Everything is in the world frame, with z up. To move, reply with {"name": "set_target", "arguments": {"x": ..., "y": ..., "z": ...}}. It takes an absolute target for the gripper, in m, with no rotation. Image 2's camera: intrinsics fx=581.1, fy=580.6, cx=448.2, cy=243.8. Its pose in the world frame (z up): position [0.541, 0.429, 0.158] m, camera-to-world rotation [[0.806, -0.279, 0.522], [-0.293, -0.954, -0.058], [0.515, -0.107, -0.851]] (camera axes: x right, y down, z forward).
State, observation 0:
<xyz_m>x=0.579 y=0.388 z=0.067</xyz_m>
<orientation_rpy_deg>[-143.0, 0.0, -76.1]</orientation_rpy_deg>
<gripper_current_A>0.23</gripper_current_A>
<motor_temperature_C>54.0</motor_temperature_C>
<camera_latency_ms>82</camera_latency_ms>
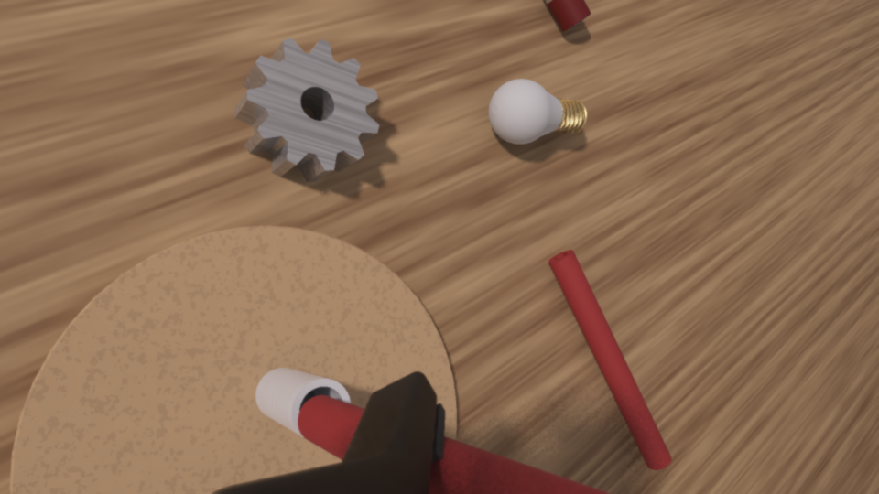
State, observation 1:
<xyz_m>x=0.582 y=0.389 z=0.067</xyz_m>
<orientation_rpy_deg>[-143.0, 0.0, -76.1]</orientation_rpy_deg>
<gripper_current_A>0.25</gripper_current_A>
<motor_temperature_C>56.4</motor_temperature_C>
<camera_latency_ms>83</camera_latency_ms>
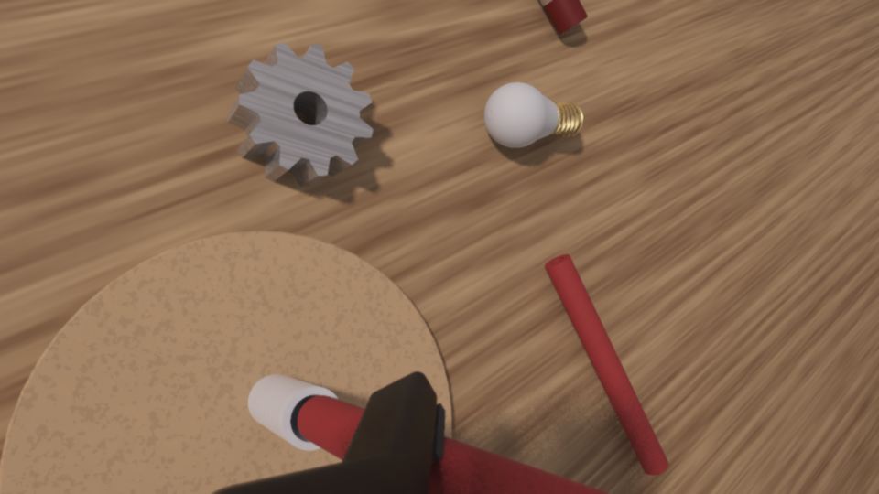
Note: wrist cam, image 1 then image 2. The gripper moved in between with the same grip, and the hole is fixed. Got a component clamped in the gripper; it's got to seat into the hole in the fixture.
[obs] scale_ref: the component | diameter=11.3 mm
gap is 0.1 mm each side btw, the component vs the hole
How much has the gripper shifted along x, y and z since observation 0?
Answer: x=0.003 y=0.001 z=0.000
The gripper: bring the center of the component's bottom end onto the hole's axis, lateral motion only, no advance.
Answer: {"name": "set_target", "arguments": {"x": 0.581, "y": 0.389, "z": 0.067}}
